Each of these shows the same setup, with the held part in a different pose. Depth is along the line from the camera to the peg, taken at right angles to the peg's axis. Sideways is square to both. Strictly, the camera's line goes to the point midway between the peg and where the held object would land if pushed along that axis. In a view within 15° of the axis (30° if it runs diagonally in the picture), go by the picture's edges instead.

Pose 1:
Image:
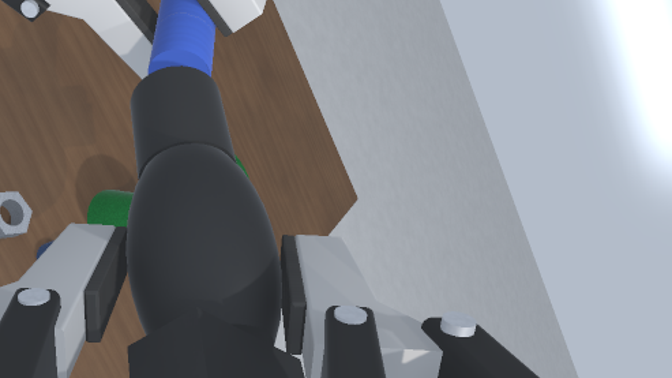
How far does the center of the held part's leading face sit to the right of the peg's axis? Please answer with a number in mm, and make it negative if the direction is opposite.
0.0
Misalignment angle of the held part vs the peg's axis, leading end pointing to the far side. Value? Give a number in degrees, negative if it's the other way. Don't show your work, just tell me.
2
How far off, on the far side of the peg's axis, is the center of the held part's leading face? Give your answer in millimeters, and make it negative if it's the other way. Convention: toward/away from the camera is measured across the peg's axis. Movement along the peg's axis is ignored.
-0.2
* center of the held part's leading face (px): (175, 102)
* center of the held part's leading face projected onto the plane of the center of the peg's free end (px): (179, 75)
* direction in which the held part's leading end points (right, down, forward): [-0.13, -0.79, 0.60]

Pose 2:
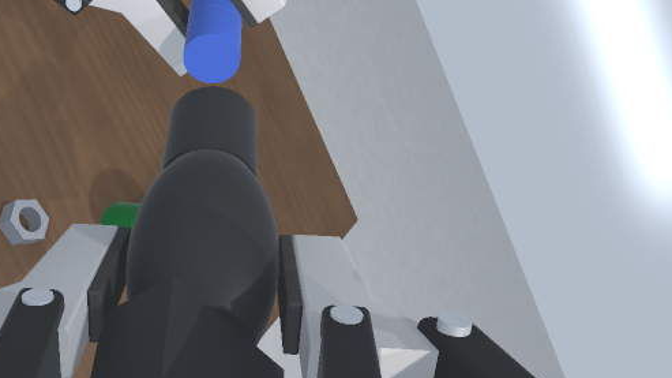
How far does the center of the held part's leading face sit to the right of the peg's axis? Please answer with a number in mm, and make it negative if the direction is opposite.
1.9
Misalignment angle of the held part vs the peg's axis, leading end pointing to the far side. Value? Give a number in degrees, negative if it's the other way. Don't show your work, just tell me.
6
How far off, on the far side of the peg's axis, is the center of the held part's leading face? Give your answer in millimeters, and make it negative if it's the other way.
-0.3
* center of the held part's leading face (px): (213, 124)
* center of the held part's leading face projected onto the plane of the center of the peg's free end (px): (218, 59)
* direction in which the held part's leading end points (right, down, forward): [0.06, -0.69, 0.72]

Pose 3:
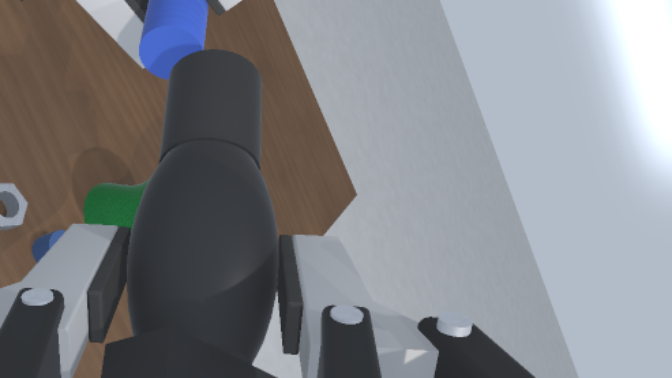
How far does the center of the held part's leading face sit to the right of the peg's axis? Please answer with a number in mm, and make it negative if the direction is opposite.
11.4
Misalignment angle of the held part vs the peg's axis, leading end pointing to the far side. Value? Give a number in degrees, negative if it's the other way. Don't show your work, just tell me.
-7
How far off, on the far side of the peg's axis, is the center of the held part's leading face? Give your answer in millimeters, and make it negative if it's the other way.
-2.1
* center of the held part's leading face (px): (215, 83)
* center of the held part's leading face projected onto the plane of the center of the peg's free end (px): (217, 53)
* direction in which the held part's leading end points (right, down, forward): [0.06, -0.87, 0.50]

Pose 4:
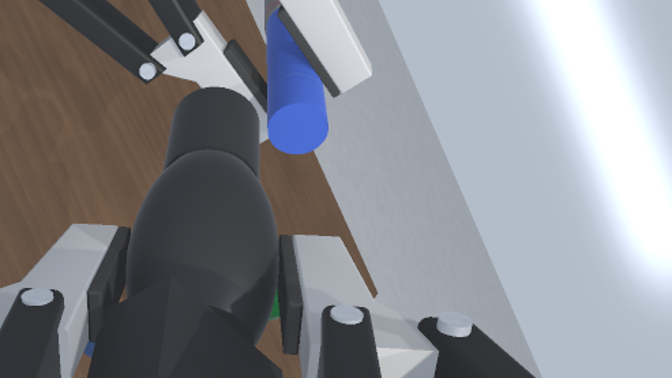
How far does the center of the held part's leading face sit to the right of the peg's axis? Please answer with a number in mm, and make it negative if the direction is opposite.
-20.9
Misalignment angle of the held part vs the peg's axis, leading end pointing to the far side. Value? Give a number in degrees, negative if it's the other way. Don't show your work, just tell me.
0
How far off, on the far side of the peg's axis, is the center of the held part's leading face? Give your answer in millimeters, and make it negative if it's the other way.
-6.8
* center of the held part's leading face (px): (215, 125)
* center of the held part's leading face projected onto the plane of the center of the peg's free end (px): (217, 107)
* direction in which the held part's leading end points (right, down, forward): [0.07, -0.69, 0.72]

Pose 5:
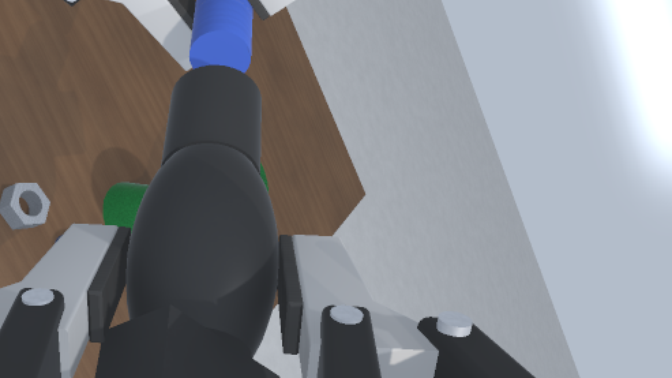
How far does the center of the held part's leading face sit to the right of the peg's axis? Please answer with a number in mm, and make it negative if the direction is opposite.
0.0
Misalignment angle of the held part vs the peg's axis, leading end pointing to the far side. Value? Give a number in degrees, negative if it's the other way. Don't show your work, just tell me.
0
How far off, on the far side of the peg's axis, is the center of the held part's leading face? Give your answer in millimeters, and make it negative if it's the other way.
0.0
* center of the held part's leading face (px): (216, 101)
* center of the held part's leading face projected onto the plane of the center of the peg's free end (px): (220, 57)
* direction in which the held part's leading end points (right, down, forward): [0.07, -0.79, 0.60]

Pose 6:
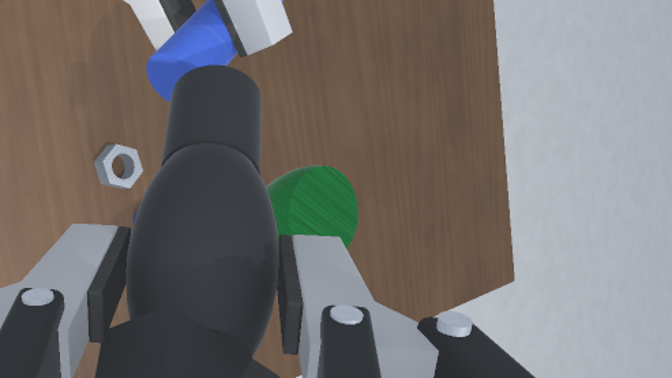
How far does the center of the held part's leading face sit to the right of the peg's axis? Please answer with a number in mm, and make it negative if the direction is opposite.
11.5
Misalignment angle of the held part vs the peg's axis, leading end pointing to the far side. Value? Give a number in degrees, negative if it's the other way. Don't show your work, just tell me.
15
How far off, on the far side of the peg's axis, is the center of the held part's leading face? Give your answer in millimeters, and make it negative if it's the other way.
-11.9
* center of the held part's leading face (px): (216, 101)
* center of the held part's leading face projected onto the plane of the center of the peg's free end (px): (227, 88)
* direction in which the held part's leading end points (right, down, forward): [0.07, -0.79, 0.60]

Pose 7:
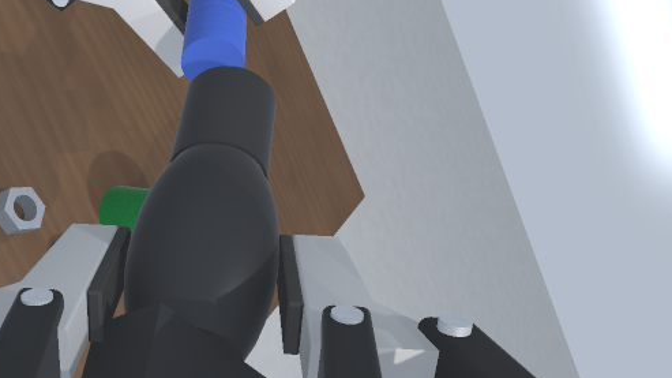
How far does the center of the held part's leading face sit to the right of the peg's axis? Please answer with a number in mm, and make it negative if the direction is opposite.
5.1
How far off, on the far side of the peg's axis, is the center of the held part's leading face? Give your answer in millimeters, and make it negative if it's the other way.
1.6
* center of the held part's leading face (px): (230, 102)
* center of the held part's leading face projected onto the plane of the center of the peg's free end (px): (232, 71)
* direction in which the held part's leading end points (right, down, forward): [0.15, -0.79, 0.60]

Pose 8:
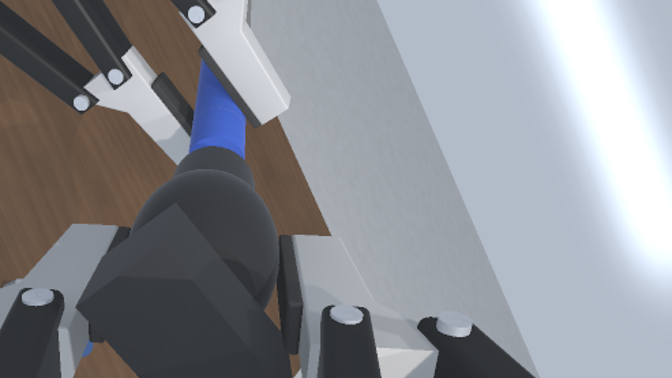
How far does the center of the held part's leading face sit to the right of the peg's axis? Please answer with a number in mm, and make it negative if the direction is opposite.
-0.1
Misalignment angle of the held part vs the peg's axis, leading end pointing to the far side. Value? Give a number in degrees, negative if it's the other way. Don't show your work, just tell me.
23
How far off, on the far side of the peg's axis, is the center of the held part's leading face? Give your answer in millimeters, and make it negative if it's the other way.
-1.6
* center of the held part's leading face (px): (213, 186)
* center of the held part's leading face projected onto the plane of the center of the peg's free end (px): (216, 156)
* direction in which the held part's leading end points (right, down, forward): [0.06, -0.35, 0.93]
